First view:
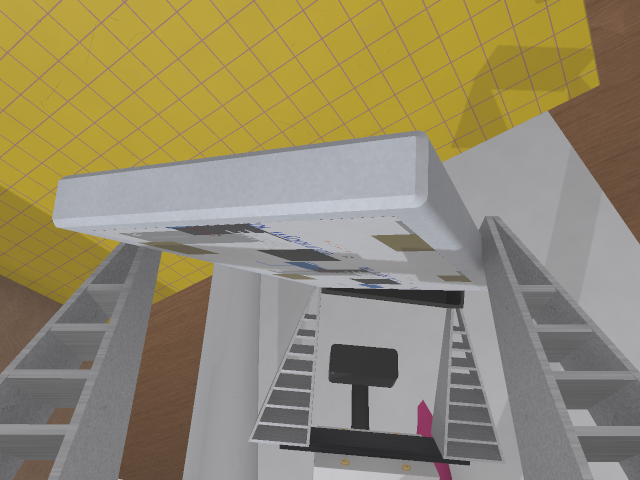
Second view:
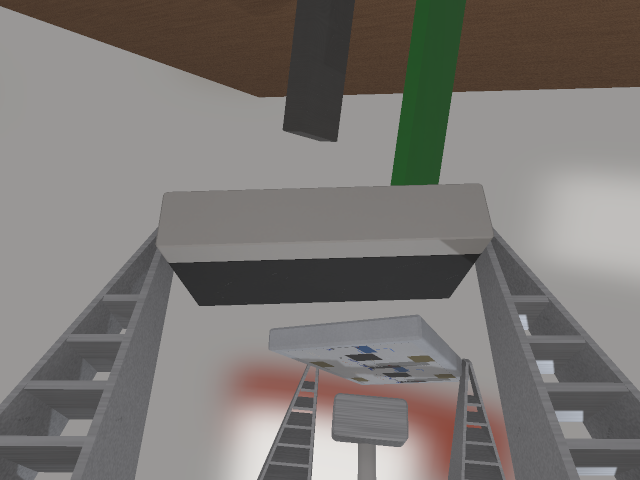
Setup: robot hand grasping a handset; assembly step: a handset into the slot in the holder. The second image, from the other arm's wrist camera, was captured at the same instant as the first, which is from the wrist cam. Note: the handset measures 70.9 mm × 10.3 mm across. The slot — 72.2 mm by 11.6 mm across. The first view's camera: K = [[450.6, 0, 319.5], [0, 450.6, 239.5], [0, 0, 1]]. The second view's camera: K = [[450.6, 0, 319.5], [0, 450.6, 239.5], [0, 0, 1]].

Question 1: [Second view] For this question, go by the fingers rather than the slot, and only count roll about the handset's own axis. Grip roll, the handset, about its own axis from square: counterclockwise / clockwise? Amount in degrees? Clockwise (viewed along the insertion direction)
Clockwise, 4°
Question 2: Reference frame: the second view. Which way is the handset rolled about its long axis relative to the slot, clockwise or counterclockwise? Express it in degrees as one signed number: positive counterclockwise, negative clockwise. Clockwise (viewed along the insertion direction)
4
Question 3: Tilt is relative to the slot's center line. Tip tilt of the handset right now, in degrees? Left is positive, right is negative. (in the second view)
+25°
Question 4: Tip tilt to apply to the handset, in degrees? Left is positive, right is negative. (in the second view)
-25°
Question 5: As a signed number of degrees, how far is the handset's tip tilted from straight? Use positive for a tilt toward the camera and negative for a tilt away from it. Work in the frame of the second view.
+4°
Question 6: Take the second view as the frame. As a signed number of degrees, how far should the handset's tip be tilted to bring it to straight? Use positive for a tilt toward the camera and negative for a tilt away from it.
-4°
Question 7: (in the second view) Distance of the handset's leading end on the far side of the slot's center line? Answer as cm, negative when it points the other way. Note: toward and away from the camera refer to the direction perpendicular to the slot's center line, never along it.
0.18
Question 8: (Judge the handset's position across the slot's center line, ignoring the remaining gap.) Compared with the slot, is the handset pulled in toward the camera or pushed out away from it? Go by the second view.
Pushed out
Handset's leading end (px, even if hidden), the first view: [401, 276]
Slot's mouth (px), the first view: [393, 286]
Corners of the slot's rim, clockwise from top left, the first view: [326, 267], [462, 283], [460, 305], [324, 289]
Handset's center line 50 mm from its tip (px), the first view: [357, 256]
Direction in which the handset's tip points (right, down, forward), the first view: [0.42, 0.19, 0.89]
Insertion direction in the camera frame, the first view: [0.00, 0.14, 0.99]
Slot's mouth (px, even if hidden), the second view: [323, 279]
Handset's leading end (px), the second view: [338, 332]
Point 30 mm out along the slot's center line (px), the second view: [323, 311]
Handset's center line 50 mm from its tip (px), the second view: [376, 354]
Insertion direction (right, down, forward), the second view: [0.00, -0.47, -0.89]
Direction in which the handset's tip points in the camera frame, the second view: [-0.43, -0.39, -0.81]
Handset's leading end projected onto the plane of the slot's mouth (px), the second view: [345, 276]
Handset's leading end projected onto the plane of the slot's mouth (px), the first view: [381, 283]
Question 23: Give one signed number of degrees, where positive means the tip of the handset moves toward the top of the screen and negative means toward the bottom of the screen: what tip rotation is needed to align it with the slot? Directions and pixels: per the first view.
4
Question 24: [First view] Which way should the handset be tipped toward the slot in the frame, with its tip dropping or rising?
rising
